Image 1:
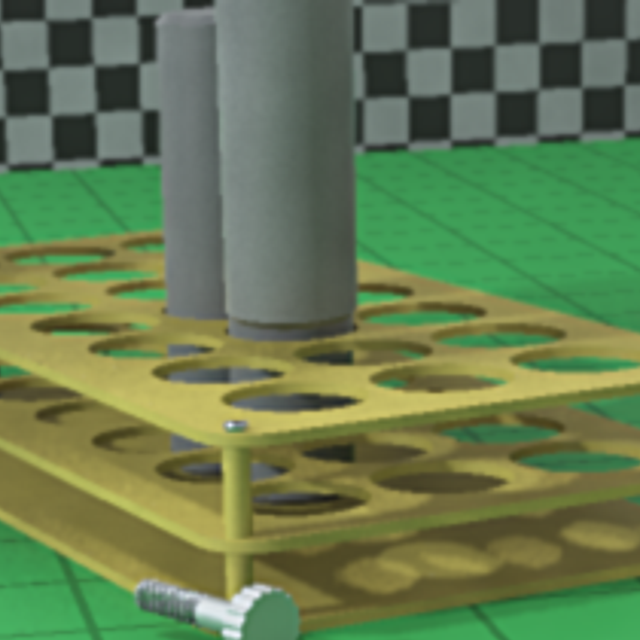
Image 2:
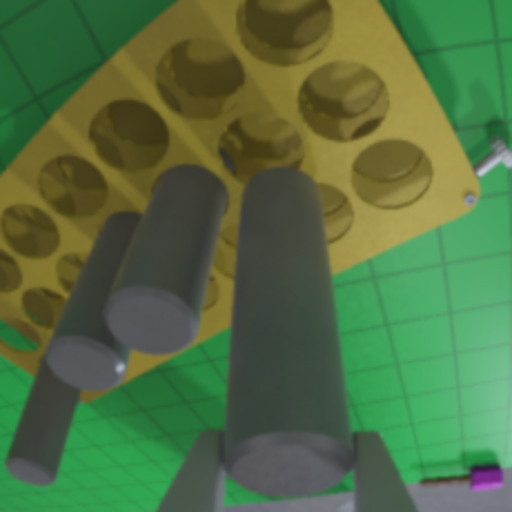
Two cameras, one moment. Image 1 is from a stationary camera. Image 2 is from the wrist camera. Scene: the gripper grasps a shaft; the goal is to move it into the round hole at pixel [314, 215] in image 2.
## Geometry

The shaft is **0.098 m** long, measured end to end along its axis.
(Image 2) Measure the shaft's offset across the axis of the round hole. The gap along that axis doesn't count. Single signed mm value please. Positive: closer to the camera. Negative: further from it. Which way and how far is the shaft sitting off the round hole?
12.2
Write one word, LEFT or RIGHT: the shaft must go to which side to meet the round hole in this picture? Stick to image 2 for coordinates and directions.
RIGHT
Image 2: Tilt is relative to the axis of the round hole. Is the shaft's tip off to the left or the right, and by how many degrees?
The left, 3°
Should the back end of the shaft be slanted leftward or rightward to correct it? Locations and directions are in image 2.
It should be slanted leftward.
